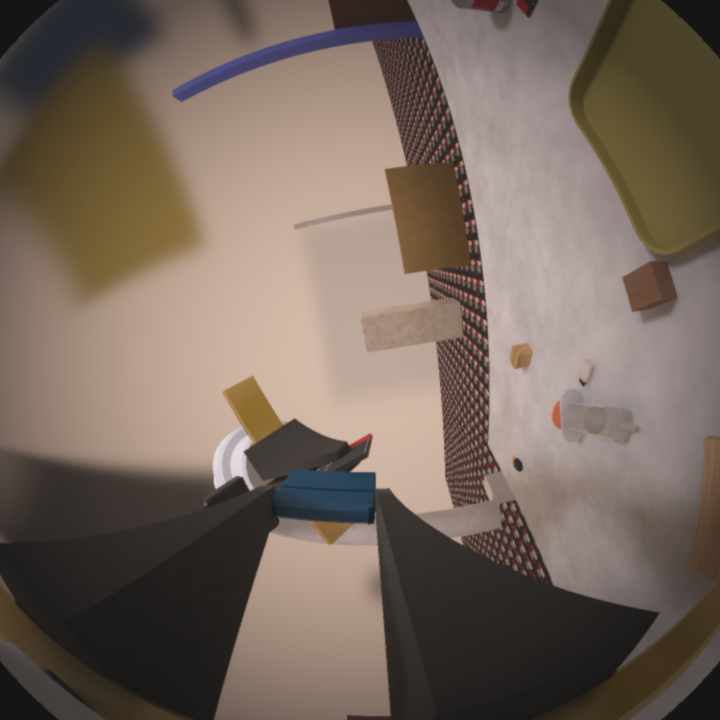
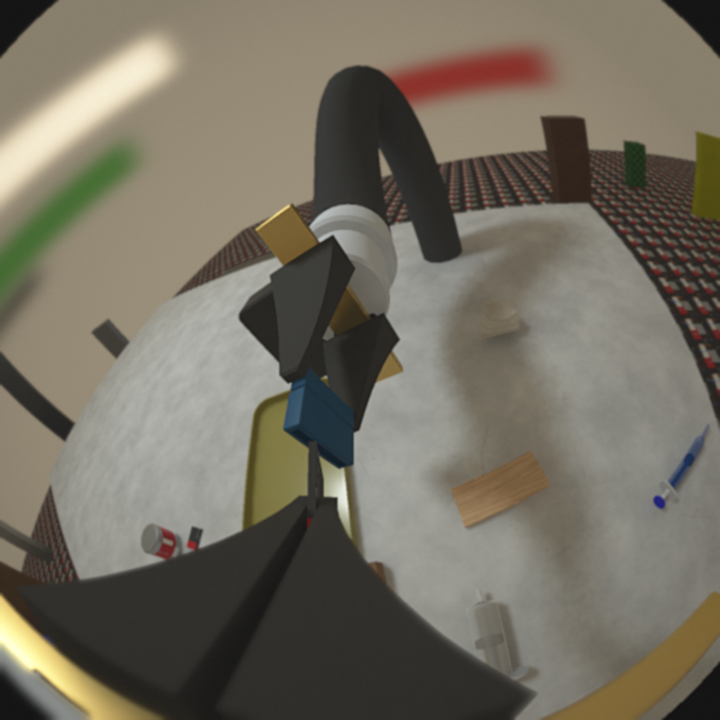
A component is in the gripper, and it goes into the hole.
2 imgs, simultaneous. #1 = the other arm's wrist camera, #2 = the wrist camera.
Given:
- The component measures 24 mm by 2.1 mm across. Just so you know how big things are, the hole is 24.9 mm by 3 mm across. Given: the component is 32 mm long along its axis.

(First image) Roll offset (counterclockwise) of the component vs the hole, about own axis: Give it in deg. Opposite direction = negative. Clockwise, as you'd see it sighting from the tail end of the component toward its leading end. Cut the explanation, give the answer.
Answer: -32

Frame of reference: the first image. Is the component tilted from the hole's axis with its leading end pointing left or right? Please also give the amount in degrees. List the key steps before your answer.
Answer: Leading end at x=337, y=471
10 mm back along its center line: x=341, y=462
If it were straight, that would be at x=340, y=461
The difference has a component of 1.2 px right
At about 2.64 px/mm, that's 1.2 / 2.64 = 0.5 mm
Its tail end leans asin(0.5 / 10) = 3° that way, so its leading end points left
Final answer: Left, 3°

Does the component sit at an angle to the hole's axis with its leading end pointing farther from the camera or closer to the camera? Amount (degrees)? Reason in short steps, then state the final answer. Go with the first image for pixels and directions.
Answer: Leading end at x=337, y=471
10 mm back along its center line: x=341, y=462
If it were straight, that would be at x=340, y=461
The difference has a component of 0.9 px farther from the camera
At about 2.4 px/mm, that's 0.9 / 2.4 = 0.4 mm
Its tail end leans asin(0.4 / 10) = 2° that way, so its leading end points closer to the camera
Final answer: Closer, 2°
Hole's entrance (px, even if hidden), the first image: x=333, y=479
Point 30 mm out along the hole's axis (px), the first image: x=344, y=451
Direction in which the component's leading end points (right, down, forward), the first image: [-0.09, -0.03, -0.99]
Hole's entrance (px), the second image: x=321, y=450
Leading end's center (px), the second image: x=316, y=461
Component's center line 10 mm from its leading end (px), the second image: x=316, y=491
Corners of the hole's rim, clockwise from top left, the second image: x=290, y=431, x=298, y=429, x=347, y=464, x=339, y=466
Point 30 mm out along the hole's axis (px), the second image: x=315, y=547
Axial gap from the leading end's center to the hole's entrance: 3.1 mm
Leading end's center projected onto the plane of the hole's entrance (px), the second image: x=317, y=452
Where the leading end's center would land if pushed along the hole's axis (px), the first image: x=335, y=474

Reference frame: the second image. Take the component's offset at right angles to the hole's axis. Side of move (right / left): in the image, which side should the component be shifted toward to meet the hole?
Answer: Right

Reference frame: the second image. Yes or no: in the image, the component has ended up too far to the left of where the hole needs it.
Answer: Yes
